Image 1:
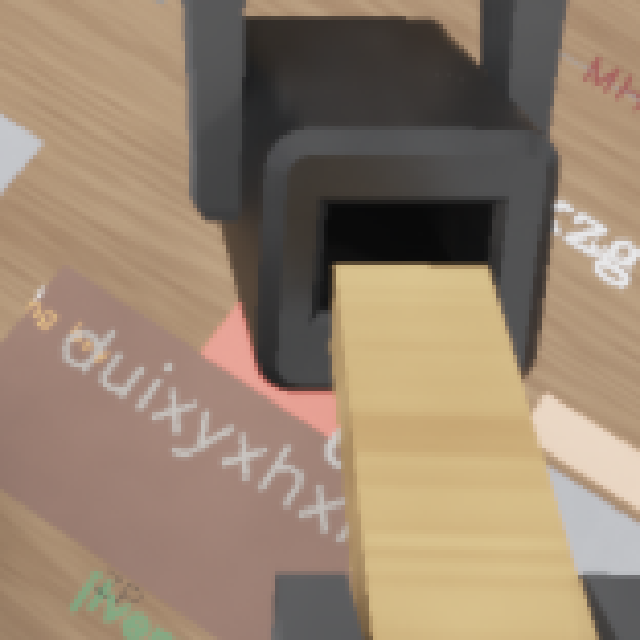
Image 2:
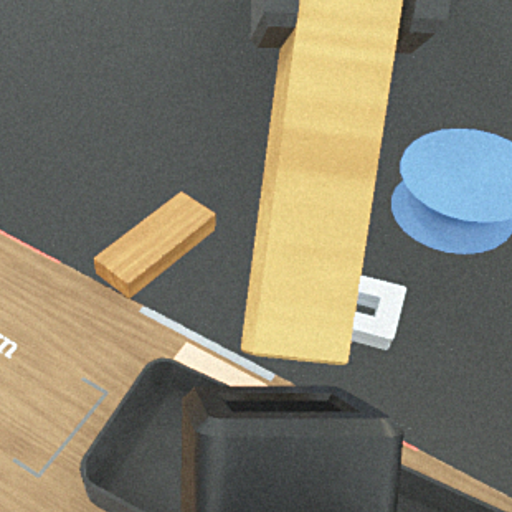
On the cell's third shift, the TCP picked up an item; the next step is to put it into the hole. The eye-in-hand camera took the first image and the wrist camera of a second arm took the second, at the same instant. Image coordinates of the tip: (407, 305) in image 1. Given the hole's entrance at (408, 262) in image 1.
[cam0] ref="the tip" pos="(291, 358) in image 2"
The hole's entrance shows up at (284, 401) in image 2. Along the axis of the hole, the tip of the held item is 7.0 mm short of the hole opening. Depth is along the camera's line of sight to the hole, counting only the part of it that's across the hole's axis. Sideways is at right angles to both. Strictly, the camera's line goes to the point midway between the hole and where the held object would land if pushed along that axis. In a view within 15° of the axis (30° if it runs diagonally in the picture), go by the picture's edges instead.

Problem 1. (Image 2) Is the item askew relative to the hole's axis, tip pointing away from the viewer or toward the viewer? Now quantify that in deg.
toward, 6 degrees
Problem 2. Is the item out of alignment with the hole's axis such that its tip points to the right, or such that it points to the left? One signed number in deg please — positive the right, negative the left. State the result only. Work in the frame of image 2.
-5
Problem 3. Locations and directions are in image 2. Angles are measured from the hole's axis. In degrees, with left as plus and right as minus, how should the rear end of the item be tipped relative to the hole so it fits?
+5°
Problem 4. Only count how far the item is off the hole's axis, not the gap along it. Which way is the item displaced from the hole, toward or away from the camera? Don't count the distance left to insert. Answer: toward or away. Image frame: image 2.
away
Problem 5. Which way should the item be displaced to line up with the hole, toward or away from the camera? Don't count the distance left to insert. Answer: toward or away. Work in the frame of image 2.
toward
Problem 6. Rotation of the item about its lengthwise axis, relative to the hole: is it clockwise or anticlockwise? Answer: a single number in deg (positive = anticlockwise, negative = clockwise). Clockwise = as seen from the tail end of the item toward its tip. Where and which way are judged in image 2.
+1
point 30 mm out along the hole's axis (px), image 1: (476, 389)
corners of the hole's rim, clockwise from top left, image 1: (327, 207), (497, 207), (485, 315), (320, 315)
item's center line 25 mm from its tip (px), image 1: (432, 438)
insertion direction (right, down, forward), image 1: [-0.07, -0.37, 0.93]
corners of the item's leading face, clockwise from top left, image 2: (244, 352), (324, 361), (342, 365), (255, 355)
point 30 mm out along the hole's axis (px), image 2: (293, 215)
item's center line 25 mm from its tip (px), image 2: (313, 206)
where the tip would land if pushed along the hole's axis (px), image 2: (289, 399)
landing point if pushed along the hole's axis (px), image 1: (394, 279)
